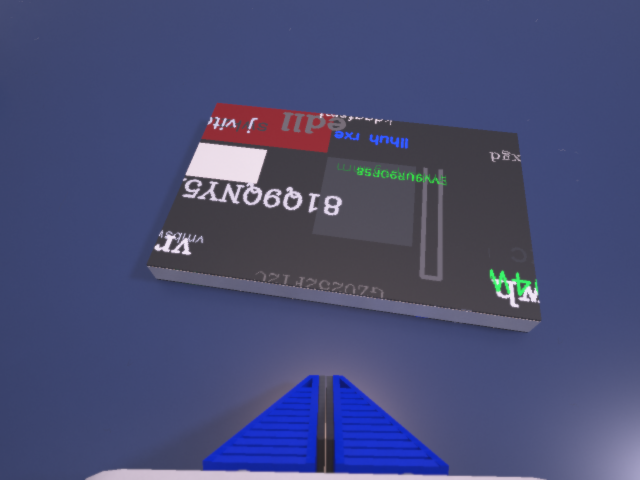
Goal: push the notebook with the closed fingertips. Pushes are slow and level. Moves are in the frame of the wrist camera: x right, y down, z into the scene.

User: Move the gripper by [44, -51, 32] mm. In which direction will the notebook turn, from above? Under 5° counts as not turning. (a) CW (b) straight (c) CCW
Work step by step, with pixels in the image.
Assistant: The push goes from [325, 391] to [434, 235].
In the image, it goes mostly up.
The center of mass is at [349, 201].
The push's line passes right of the center of mass.
Pushing up, right of the center of mass, turns it counterclockwise.
Answer: c
